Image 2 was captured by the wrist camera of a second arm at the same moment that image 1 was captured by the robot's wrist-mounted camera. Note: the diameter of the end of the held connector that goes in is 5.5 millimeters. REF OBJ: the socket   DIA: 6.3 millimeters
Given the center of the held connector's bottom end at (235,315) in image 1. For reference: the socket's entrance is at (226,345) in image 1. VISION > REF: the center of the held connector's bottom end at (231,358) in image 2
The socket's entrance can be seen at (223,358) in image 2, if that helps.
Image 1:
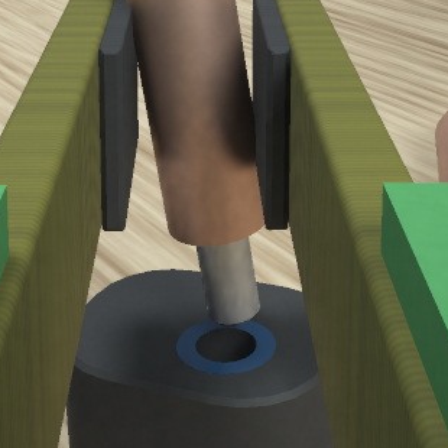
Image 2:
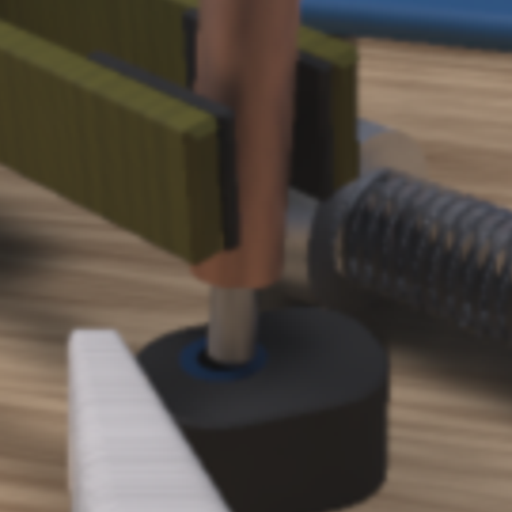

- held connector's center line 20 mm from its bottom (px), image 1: (204,138)
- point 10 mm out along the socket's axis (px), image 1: (222,254)
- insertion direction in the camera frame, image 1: [0.04, 0.98, 0.19]
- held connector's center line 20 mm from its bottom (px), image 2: (240,193)
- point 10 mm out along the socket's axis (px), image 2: (220,282)
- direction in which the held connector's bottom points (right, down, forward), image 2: [-0.01, 0.86, 0.51]
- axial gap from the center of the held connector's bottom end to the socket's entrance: 1.6 mm
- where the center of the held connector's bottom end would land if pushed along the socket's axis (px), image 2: (232,370)
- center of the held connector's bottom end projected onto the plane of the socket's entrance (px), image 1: (235,330)
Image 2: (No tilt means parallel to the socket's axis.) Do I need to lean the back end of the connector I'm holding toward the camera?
Yes.
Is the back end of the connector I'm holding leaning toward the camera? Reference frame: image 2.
No.
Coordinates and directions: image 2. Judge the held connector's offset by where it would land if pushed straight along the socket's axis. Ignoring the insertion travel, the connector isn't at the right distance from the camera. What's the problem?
It's too close to the camera.
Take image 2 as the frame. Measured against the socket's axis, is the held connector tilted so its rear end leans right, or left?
right
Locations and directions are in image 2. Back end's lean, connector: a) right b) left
a
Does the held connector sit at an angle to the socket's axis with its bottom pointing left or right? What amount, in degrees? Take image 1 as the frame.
7° right
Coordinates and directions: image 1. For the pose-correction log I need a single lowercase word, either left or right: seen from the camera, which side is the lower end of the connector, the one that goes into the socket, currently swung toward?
right
